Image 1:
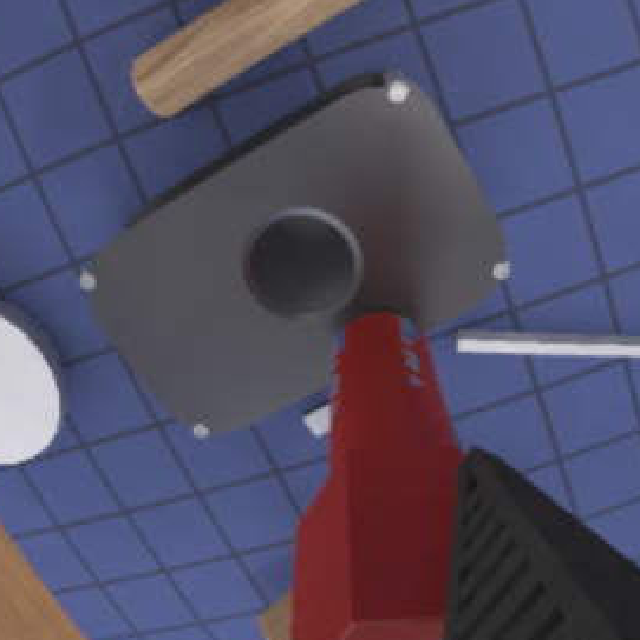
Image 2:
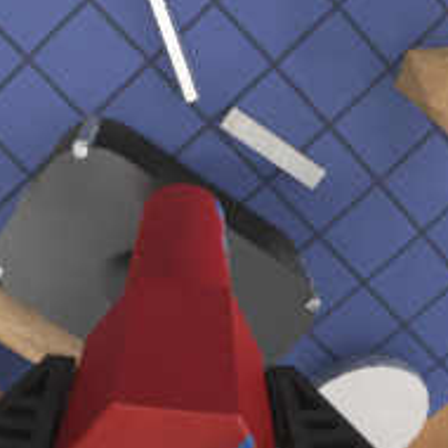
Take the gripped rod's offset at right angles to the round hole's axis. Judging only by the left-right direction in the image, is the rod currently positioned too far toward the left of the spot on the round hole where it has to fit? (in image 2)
No
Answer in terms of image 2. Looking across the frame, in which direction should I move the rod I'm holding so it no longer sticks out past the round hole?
To the left.
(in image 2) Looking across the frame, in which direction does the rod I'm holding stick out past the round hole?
To the right.
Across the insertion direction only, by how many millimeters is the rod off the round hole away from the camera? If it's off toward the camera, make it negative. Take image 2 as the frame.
-25.6 mm
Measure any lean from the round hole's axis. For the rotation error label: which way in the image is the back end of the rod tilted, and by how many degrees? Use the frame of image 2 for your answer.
Left, 3°
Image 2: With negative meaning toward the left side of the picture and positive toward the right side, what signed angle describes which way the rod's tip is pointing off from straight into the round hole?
+3°
